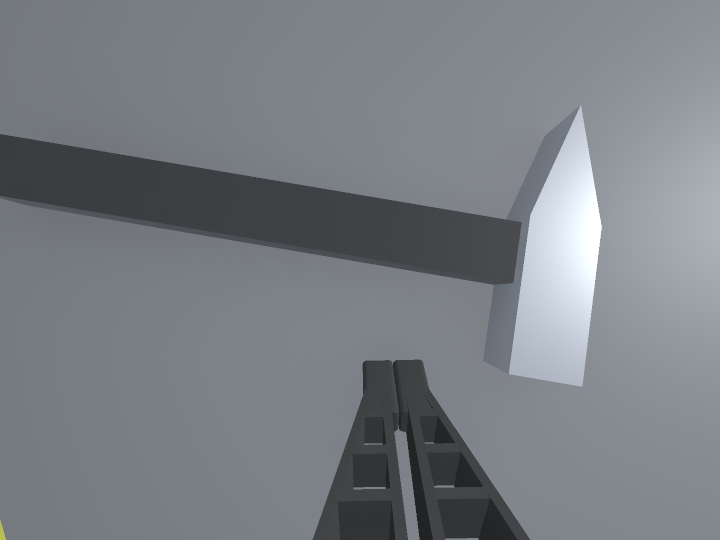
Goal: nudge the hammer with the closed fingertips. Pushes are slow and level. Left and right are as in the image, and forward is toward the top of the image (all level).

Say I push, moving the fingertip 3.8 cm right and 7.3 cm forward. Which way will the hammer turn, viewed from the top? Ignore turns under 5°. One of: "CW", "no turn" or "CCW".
CW

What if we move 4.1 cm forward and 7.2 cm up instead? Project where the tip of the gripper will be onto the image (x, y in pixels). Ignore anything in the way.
(445, 150)
